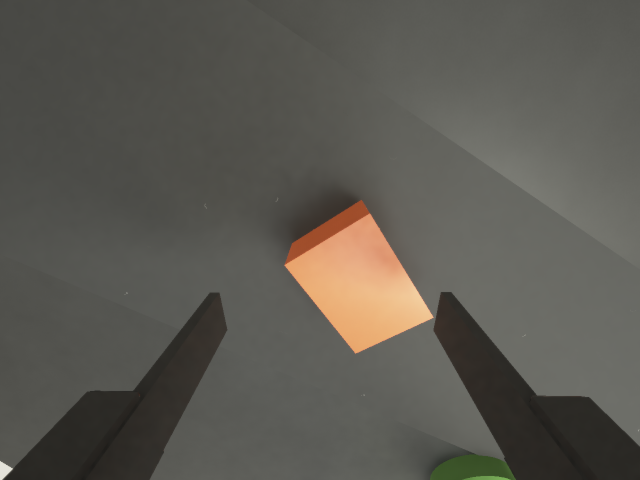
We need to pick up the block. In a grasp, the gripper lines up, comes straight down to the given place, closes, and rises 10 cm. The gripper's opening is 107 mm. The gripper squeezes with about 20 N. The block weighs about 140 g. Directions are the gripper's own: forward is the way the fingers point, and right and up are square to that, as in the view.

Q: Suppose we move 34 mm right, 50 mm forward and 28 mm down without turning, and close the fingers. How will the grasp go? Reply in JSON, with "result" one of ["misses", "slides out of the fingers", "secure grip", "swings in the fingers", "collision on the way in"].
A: {"result": "secure grip"}

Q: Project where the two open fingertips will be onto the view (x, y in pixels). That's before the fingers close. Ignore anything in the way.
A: (302, 297) and (449, 297)

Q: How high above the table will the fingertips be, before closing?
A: 8 mm

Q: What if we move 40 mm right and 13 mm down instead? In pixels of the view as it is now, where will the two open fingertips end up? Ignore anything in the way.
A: (302, 330) and (510, 330)
